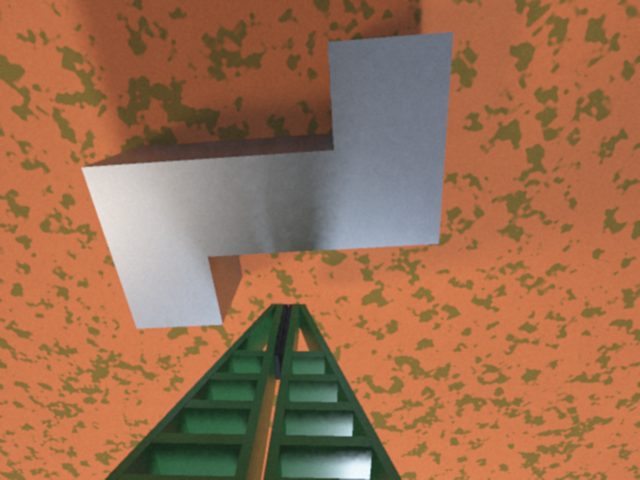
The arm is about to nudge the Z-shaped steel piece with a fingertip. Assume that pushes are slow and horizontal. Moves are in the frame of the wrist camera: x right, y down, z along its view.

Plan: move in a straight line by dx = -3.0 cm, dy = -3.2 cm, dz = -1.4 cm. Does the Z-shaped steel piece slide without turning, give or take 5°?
No.
